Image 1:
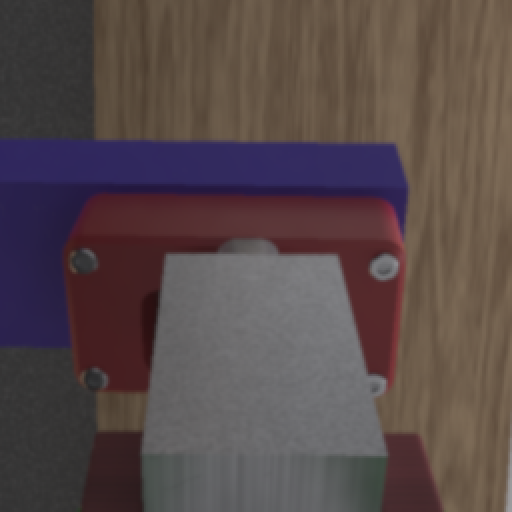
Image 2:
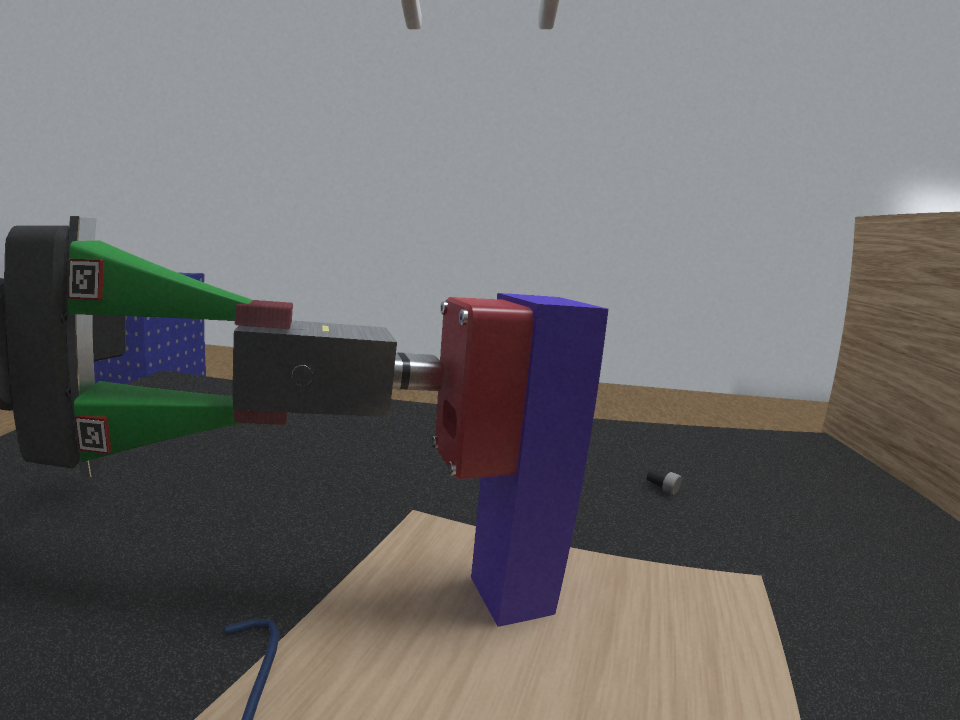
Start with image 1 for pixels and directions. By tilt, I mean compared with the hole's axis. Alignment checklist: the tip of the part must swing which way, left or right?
right
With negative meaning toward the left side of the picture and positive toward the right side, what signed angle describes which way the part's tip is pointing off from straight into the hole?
-3°
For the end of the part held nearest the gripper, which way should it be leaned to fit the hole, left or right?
left
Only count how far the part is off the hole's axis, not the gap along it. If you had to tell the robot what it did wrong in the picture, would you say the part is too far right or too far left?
I'd say it's too far right.
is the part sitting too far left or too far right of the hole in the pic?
too far right
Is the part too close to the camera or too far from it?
Too close
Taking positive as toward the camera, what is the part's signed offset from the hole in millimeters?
+18 mm
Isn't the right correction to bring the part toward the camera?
No
